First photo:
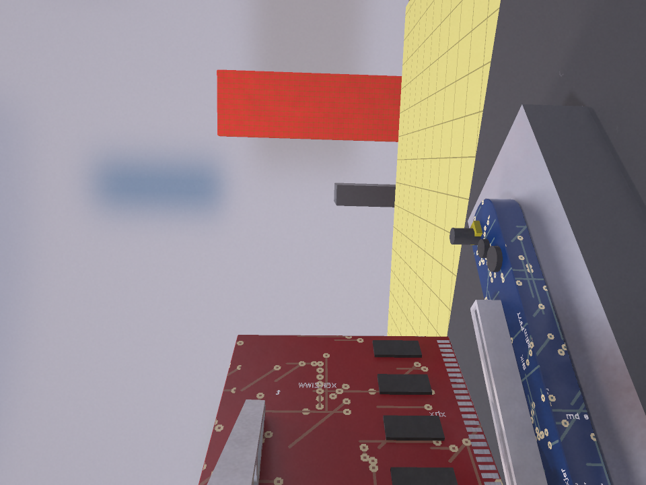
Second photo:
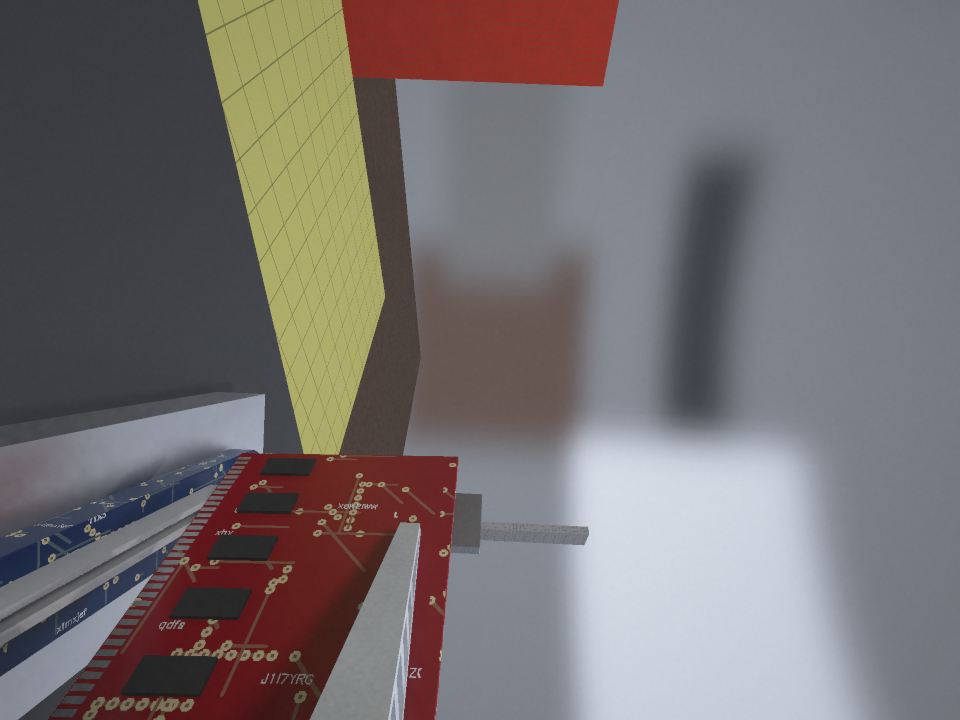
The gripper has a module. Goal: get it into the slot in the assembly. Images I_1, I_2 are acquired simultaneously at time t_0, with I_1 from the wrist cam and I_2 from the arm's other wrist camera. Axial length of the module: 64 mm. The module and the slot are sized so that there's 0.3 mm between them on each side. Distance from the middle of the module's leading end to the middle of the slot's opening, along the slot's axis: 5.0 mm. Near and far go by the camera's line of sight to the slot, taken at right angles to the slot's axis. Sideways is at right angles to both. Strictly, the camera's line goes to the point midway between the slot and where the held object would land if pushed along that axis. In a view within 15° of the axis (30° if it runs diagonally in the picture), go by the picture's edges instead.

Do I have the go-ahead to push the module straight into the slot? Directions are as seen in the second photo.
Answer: Not yet. Roll the module 26.3° clockwise, as seen from its rear end. Shift the module 1 mm up in the image and 2 mm closer to the camera. Then push it straight in.
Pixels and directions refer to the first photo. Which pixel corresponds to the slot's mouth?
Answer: [502, 441]
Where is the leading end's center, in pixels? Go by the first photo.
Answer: [483, 435]
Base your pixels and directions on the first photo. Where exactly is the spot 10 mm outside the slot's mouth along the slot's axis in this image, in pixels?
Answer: [461, 441]
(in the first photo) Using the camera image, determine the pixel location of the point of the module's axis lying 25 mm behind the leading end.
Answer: [378, 434]
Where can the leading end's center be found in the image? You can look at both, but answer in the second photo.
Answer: [170, 552]
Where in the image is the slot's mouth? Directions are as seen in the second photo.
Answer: [146, 544]
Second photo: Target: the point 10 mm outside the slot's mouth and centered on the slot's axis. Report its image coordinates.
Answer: [190, 546]
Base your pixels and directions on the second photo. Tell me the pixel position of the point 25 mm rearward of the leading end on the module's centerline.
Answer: [278, 555]
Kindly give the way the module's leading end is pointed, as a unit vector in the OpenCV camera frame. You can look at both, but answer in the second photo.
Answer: [-1.00, -0.01, 0.01]
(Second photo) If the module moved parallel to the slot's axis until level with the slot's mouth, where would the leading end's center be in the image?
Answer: [149, 551]
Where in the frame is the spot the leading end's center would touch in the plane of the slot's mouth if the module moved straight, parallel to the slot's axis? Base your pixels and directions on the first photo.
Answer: [504, 435]
